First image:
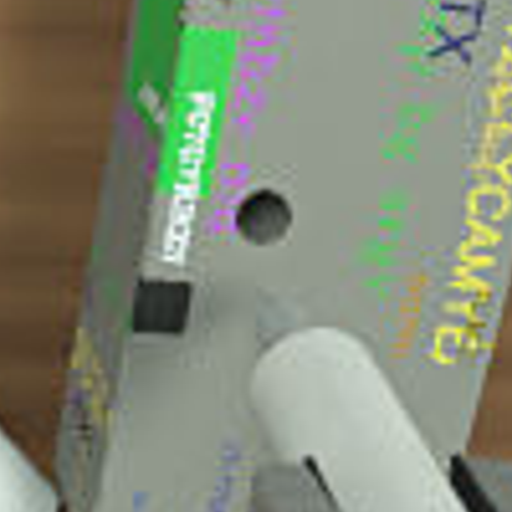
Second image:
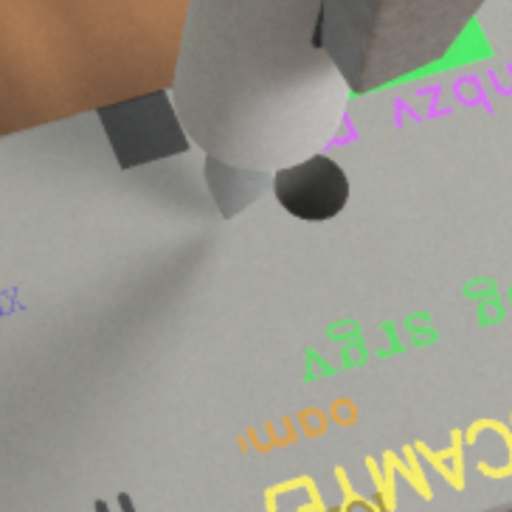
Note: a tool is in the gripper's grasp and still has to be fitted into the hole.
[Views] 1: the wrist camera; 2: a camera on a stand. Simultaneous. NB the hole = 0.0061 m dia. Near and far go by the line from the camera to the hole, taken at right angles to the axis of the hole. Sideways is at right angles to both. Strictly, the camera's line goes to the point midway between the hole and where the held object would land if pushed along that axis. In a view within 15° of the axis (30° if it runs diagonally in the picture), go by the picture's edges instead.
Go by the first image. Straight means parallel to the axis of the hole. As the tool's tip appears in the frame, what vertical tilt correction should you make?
Tip tilted down
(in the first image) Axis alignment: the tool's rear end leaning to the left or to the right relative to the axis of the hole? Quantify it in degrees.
1 deg left
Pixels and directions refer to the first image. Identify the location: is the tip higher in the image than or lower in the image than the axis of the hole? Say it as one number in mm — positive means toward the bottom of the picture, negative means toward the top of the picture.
8.0
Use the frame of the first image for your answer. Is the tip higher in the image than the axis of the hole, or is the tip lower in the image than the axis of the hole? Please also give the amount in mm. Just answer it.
8.0 mm lower
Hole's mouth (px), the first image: [263, 217]
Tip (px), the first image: [259, 294]
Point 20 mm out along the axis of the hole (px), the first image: [317, 288]
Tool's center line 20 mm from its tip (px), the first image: [308, 380]
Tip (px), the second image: [227, 215]
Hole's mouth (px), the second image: [311, 186]
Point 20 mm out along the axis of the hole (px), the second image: [356, 73]
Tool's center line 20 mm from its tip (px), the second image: [255, 104]
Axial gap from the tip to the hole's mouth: 1.4 mm
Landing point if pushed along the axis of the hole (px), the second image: [224, 222]
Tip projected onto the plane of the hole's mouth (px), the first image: [256, 288]
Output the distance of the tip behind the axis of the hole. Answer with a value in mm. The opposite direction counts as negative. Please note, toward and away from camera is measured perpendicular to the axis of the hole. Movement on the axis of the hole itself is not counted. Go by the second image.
-5.9
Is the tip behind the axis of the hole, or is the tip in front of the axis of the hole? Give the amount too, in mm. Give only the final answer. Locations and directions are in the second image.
5.9 mm in front
